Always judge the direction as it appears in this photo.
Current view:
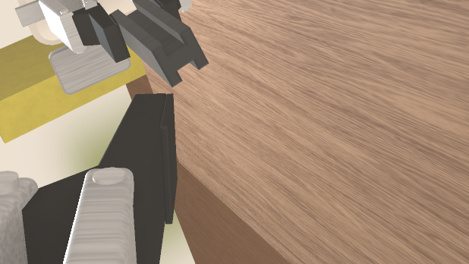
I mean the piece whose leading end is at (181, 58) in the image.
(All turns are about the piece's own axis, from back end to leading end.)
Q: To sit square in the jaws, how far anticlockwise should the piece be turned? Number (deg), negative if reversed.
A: -9.4
